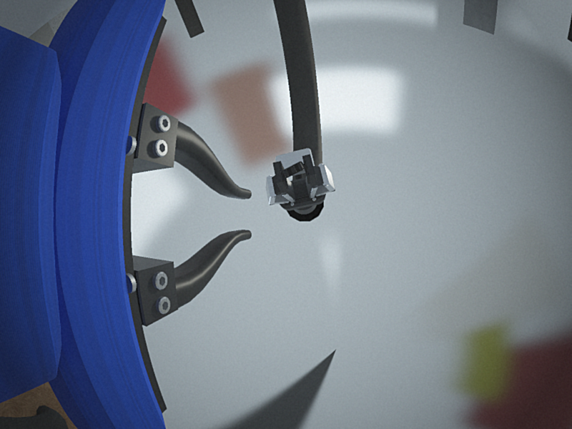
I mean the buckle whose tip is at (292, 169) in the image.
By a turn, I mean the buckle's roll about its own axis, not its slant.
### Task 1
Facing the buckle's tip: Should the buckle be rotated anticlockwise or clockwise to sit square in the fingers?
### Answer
Clockwise
